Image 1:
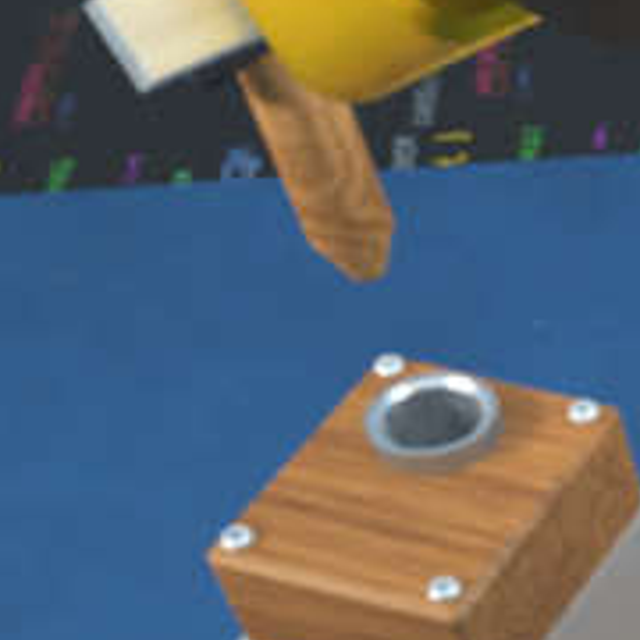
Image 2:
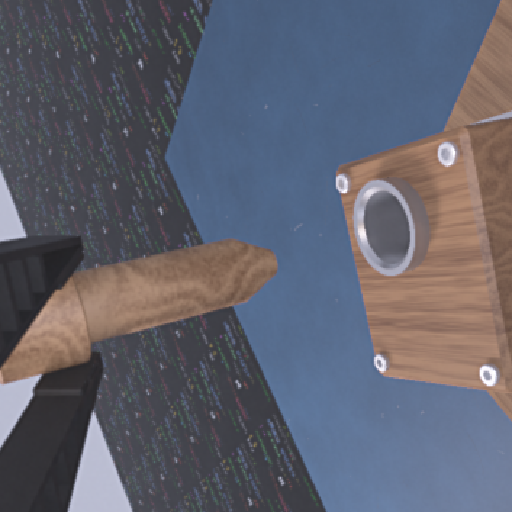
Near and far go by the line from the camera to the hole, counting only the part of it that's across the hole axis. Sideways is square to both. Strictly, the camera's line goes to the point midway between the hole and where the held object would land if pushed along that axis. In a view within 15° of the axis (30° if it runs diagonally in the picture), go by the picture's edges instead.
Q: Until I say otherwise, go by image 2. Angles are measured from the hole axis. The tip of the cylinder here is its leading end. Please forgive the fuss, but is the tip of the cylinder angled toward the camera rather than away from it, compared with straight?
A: Yes
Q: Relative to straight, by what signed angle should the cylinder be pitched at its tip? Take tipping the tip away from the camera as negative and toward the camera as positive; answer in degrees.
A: -2°
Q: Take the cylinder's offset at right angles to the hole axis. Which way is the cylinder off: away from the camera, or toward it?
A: away
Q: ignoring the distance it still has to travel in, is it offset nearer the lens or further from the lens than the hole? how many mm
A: further from the lens, 1.1 mm
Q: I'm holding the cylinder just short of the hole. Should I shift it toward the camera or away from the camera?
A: I should shift it toward the camera.
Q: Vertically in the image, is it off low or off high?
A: Low
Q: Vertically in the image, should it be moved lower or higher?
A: Higher
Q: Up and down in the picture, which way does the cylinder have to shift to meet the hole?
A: Up
